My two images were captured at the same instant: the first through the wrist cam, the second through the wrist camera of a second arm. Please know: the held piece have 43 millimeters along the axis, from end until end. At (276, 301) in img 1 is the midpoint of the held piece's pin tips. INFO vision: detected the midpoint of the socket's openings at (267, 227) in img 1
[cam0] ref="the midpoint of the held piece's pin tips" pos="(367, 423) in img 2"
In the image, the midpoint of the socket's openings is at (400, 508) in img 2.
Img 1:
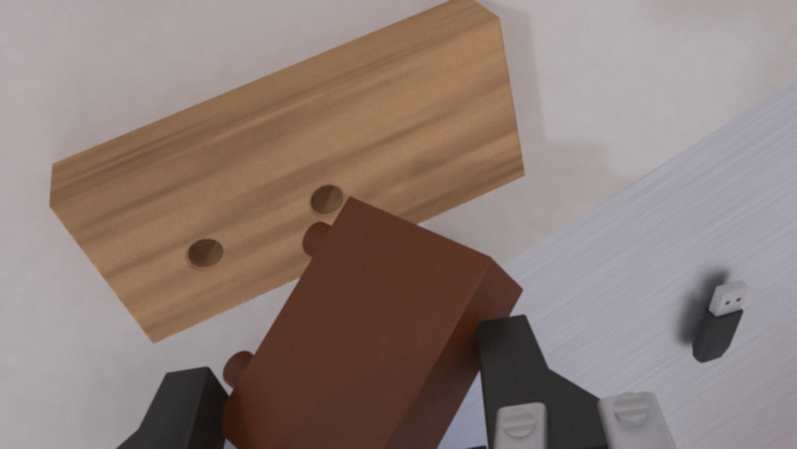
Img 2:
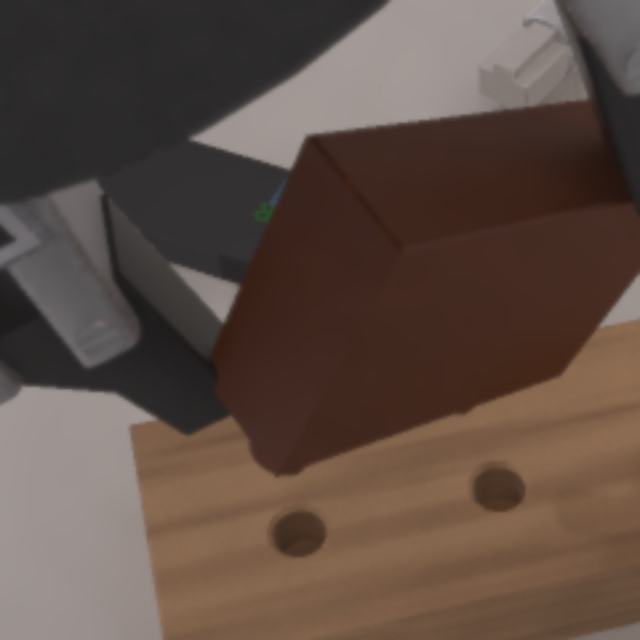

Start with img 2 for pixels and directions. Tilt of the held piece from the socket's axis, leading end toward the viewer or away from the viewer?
toward
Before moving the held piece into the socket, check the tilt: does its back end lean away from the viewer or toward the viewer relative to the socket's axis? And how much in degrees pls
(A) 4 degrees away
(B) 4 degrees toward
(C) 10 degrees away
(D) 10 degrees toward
A
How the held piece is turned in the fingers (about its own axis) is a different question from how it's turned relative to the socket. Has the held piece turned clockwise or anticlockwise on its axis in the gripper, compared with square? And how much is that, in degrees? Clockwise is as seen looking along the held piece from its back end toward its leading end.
anticlockwise, 23 degrees
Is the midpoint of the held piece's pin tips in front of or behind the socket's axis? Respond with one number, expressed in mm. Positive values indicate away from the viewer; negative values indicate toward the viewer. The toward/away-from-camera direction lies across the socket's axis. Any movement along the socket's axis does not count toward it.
-1
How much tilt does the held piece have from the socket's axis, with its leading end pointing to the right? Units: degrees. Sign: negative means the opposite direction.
-26
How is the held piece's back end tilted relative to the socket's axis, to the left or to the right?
right
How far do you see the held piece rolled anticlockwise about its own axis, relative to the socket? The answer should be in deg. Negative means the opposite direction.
+24
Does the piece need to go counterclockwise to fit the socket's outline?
No
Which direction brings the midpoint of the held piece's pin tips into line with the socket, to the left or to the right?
right
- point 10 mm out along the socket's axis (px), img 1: (277, 253)
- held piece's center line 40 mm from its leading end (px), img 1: (423, 394)
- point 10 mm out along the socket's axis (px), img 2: (397, 469)
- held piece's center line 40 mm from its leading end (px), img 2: (515, 184)
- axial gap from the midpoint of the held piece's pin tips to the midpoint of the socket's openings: 23 mm
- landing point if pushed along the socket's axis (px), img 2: (377, 519)
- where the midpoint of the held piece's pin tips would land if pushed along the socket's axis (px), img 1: (254, 237)
